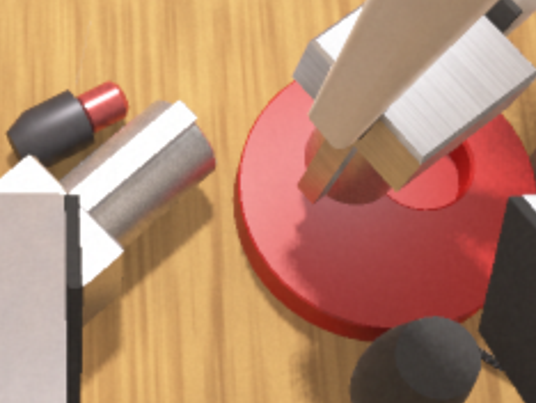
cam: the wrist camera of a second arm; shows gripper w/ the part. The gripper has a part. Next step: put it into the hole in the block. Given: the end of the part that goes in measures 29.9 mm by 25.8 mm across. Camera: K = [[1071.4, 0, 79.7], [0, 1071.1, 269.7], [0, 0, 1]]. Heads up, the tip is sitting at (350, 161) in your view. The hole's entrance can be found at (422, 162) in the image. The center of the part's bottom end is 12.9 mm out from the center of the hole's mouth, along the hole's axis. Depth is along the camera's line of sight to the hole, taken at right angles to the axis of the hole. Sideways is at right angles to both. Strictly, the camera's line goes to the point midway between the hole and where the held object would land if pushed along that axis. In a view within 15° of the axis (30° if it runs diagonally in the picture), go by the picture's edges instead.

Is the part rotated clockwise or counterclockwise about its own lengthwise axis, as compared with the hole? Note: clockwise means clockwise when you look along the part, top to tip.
counterclockwise

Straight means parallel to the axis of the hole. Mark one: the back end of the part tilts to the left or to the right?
right

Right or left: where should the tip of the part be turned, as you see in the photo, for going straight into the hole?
right

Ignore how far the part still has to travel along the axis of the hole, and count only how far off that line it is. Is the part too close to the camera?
Yes.

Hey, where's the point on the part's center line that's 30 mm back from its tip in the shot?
(386, 112)

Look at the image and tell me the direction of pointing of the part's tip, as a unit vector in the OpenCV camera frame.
[-0.04, 0.30, 0.95]

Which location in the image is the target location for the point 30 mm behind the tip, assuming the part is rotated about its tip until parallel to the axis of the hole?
(377, 110)

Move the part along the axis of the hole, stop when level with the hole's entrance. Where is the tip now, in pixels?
(341, 180)
